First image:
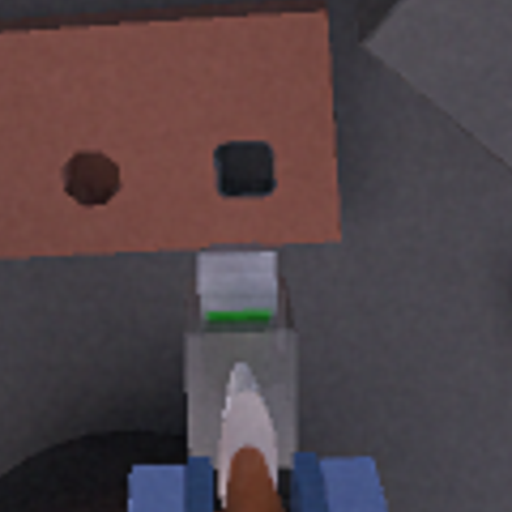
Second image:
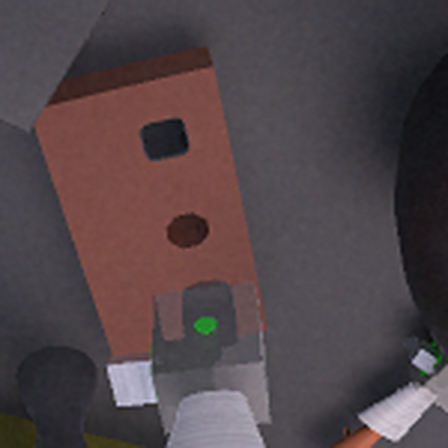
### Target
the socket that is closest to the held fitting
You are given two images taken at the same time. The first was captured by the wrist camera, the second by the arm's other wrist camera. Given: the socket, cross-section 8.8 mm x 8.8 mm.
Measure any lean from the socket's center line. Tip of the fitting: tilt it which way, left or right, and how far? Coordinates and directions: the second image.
6° to the left
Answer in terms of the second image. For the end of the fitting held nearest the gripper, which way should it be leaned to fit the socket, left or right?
right
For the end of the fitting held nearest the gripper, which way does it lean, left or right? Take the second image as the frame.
left
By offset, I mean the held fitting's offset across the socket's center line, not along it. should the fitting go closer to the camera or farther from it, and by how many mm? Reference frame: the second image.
farther from the camera, 1.0 mm
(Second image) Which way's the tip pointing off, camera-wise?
Away from the camera.
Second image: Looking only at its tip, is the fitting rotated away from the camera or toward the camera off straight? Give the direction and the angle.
Away from the camera, 5°
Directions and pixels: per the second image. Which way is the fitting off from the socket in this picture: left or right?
right
